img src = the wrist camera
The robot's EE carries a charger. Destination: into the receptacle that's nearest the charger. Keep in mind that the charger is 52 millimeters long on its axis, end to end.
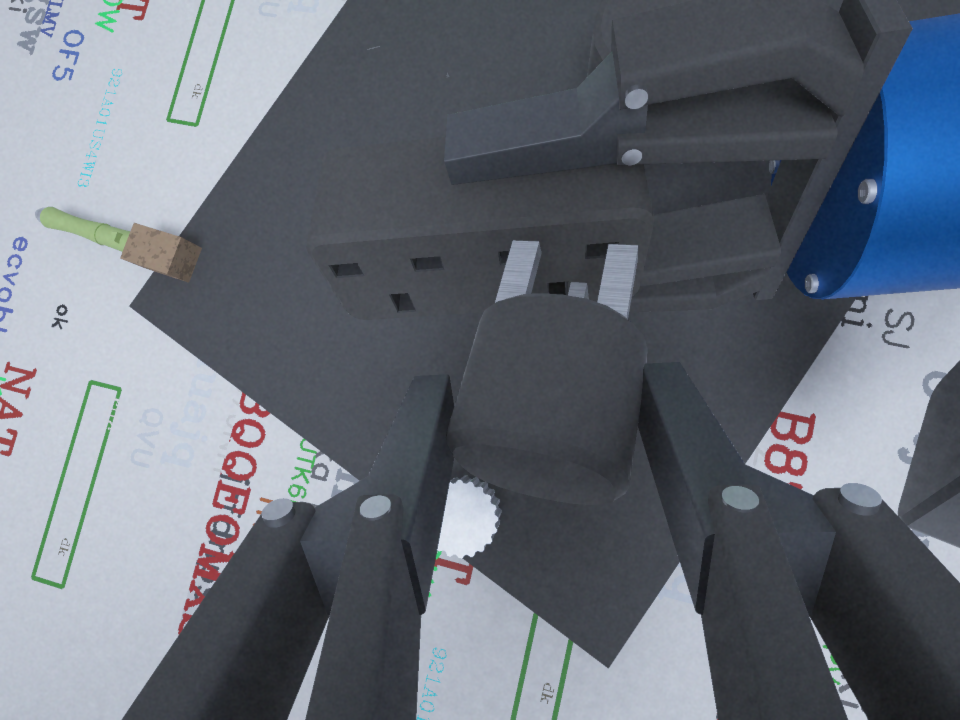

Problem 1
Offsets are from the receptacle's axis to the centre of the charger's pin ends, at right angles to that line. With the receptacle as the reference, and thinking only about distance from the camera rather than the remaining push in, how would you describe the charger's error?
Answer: Closer to the camera than the target

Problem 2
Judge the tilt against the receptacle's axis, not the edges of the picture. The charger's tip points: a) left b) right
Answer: b

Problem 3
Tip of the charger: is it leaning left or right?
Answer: Right.

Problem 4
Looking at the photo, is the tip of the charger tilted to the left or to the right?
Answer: To the right.

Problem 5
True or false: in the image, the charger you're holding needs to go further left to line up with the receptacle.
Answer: True

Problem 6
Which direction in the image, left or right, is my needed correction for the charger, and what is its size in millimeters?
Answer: Left, 5.2 mm

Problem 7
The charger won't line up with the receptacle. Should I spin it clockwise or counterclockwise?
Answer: Spin it 7° clockwise.

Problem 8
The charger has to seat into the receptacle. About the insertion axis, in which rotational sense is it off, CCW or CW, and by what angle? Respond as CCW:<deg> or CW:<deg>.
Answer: CCW:7
